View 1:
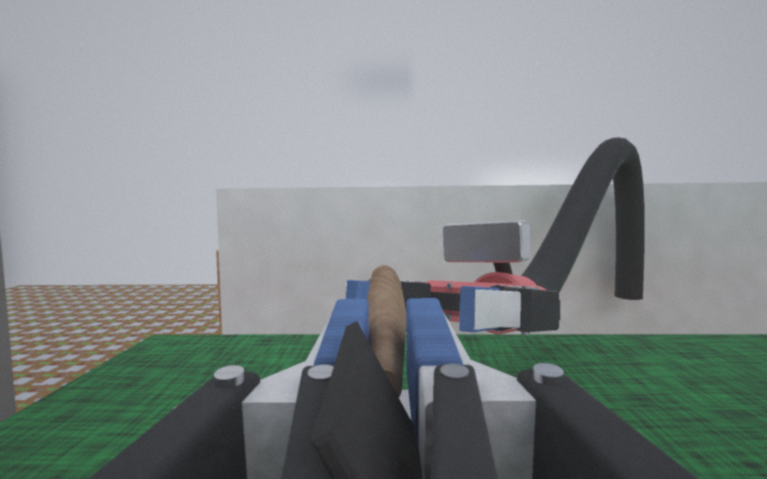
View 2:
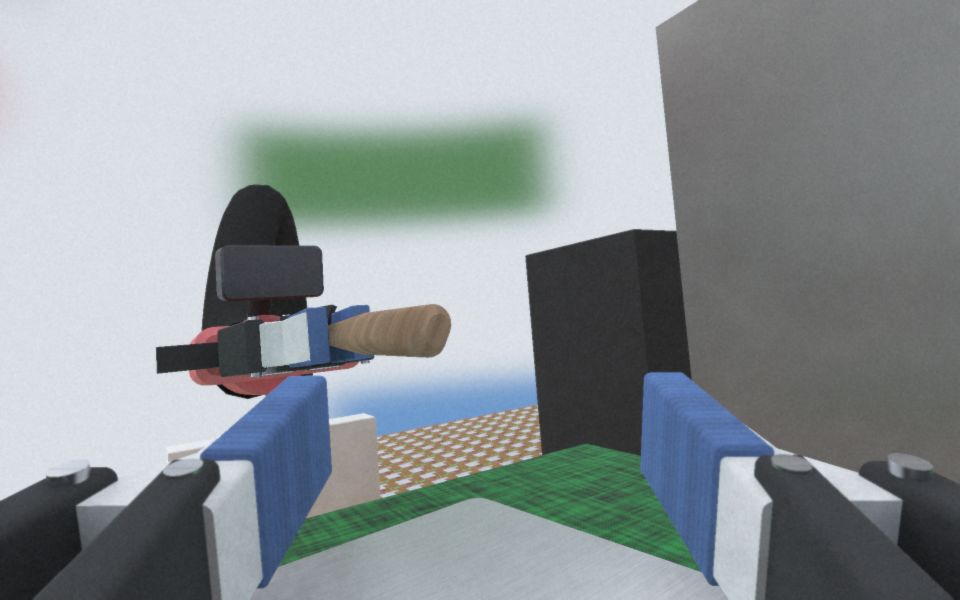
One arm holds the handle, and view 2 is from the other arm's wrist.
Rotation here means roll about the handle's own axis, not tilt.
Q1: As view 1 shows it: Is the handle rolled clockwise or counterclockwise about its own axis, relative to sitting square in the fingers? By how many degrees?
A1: counterclockwise, 27°
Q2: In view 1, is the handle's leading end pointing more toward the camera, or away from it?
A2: away
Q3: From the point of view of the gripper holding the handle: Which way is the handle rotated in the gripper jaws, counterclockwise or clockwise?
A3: counterclockwise
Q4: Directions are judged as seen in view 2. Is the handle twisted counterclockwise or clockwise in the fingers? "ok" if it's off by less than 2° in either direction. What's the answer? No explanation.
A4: clockwise
